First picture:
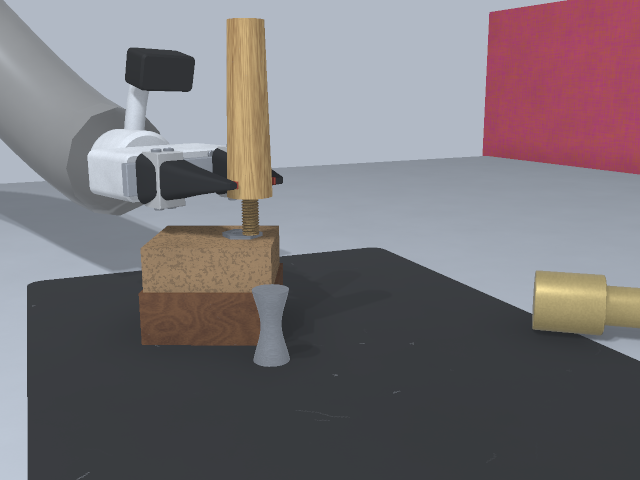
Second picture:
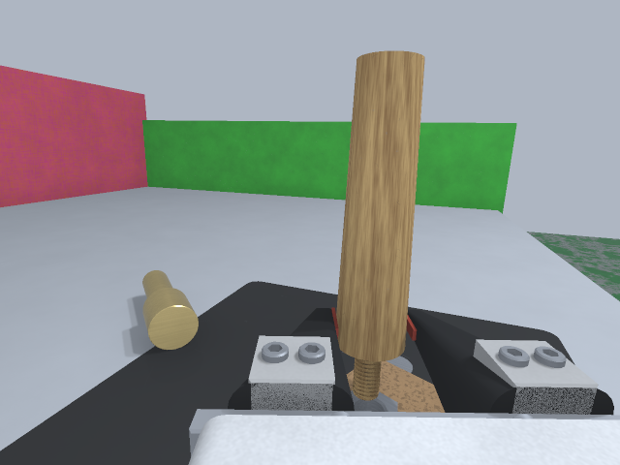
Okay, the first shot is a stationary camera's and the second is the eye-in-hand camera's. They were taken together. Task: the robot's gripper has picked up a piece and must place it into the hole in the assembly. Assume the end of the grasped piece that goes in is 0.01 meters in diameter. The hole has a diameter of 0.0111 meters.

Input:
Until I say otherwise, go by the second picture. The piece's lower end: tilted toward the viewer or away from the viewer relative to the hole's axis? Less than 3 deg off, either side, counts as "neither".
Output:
neither
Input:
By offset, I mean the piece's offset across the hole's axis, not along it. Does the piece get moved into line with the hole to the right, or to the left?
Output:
right
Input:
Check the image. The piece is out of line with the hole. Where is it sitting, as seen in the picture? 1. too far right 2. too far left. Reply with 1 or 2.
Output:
2
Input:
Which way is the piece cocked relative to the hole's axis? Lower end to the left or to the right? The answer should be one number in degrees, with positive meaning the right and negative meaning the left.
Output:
0
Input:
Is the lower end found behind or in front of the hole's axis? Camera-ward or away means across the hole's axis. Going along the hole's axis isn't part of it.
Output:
Behind
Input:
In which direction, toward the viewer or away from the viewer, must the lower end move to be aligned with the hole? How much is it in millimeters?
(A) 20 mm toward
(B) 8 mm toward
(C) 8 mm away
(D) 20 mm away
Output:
B
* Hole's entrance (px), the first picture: [242, 232]
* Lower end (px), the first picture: [250, 234]
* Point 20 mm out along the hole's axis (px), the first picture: [241, 197]
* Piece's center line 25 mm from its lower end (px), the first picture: [249, 189]
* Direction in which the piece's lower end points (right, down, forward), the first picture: [0.00, 0.98, 0.21]
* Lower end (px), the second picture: [365, 392]
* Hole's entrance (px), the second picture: [368, 407]
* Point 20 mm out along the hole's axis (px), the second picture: [372, 358]
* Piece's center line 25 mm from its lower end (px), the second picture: [369, 332]
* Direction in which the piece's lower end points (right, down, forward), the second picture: [-0.03, 0.97, 0.24]
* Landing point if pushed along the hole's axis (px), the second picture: [365, 392]
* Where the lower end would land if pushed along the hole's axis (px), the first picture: [250, 234]
